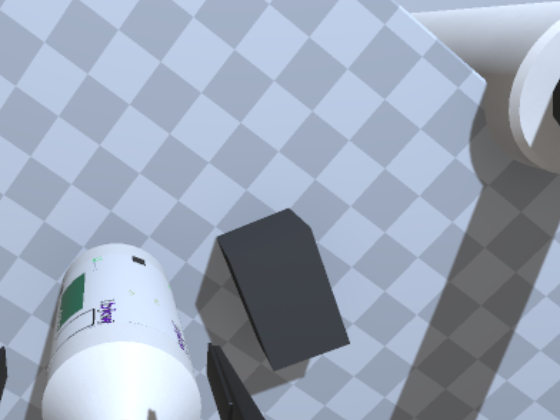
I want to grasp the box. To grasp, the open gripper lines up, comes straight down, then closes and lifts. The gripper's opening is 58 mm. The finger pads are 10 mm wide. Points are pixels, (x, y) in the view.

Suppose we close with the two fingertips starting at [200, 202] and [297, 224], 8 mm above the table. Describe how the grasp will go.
A finger hits the box on the way in.
